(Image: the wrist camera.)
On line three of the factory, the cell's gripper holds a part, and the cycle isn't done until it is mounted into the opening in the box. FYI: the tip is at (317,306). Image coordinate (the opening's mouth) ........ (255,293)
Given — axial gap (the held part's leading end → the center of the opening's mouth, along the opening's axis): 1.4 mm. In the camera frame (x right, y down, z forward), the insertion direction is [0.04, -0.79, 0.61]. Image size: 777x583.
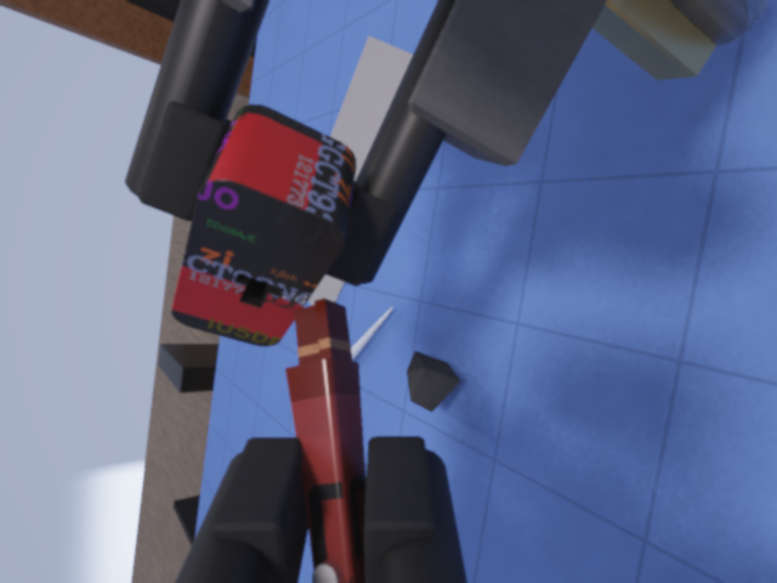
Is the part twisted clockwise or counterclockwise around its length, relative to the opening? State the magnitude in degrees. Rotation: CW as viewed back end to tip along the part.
38.0 deg clockwise
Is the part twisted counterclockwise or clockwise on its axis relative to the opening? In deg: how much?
38.0 deg clockwise
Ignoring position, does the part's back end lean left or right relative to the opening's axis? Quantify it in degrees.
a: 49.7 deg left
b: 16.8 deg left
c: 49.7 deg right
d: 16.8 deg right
d
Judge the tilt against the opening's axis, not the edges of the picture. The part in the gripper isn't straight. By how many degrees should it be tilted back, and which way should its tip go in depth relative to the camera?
16.1°, tip away from the camera
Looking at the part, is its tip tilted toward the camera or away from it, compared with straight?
toward
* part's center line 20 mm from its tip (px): (332,447)
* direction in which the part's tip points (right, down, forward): [-0.15, -0.94, 0.29]
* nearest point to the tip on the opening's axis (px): (253,301)
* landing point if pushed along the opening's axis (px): (318,299)
